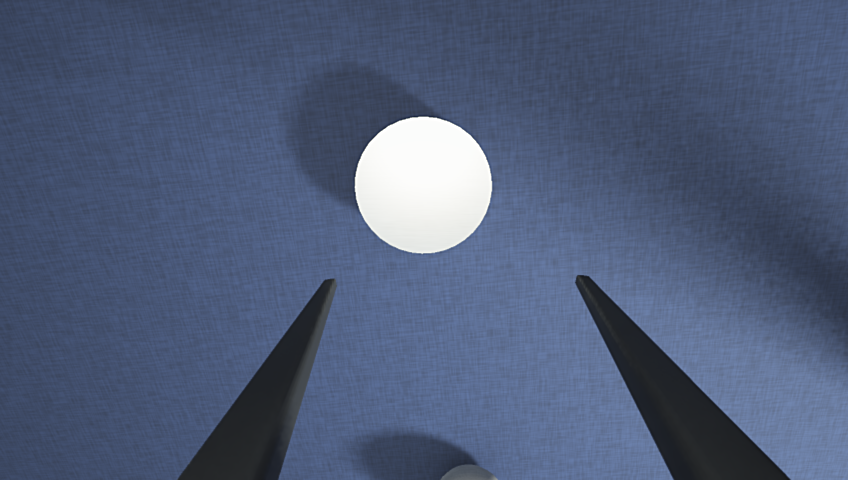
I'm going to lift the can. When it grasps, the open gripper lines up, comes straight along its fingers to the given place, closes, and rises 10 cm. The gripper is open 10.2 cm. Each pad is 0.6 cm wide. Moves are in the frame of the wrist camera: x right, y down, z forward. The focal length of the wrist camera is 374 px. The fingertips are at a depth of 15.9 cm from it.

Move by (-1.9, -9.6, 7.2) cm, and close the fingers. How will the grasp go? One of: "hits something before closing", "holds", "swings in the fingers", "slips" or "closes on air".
slips

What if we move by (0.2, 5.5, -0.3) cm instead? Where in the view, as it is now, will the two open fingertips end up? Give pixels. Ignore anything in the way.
(339, 413) and (583, 411)

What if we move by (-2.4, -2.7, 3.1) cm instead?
(304, 222) and (504, 219)

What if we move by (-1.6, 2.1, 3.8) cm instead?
(322, 313) and (515, 310)

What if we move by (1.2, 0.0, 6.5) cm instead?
(381, 270) and (551, 267)
